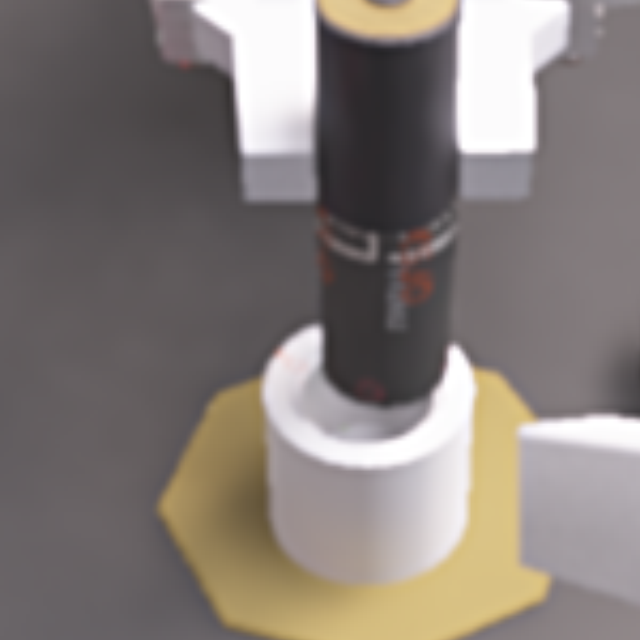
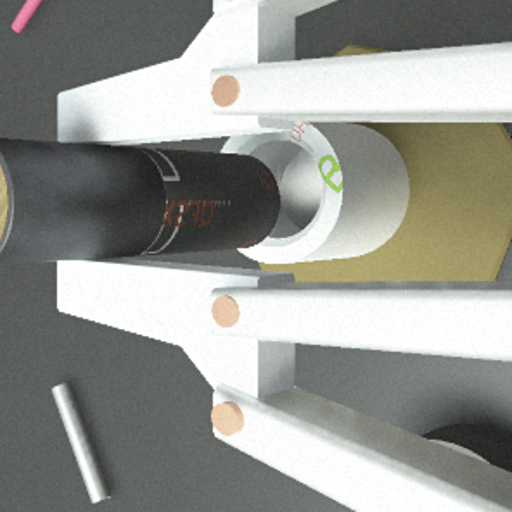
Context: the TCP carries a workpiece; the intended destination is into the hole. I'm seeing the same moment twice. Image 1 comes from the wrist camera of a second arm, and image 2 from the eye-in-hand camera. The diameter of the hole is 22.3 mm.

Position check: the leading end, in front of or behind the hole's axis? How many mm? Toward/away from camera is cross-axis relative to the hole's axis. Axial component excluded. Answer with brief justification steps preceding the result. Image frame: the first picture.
The first picture: leading end at (385, 362), hole at (368, 387)
The second picture: leading end at (239, 201), hole at (271, 189)
Let g be the gap along the axis, d the offset away from the first picture's camera, and s the offset to the right in the first picture
s ≈ 2.9 mm
In the first picture it looks 3.8 mm out along the axis: 0.7 g + 0.71 d = 3.8
In the second picture it looks 6.7 mm out along the axis: 0.55 g - 0.83 d - 0.01 s = 6.7
Solving: g = 8.2 mm, d = -2.7 mm
Final answer: 2.7 mm in front
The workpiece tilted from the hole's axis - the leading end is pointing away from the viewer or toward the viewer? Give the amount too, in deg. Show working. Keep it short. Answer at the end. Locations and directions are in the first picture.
If it were straight, the workpiece would be seen about 45° from end-on
It's seen about 45° from end-on
Its rear end leans 45 - 45 = 0°
Final answer: 0 degrees
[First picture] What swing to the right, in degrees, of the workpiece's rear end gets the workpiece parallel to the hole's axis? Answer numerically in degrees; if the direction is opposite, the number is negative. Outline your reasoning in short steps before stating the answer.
Leading end at (385, 362)
50 mm back along its center line: (387, 112)
If it were straight, that would be at (387, 112)
The difference has a component of 0.0 px to the right
At about 7.04 px/mm, that's 0.0 / 7.04 = 0.0 mm
Its rear end leans asin(0.0 / 50) = 0° that way
Final answer: 0
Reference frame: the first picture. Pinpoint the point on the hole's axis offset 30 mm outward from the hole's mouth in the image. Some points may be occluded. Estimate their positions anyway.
(367, 249)
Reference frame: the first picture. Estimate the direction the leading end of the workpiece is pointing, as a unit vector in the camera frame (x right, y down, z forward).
[-0.03, 0.76, 0.65]
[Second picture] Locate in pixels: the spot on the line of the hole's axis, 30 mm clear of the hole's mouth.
(184, 187)
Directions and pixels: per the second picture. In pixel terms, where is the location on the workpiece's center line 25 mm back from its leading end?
(162, 201)
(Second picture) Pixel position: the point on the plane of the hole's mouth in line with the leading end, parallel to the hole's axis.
(261, 201)
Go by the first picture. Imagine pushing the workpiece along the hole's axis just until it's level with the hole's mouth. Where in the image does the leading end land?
(385, 398)
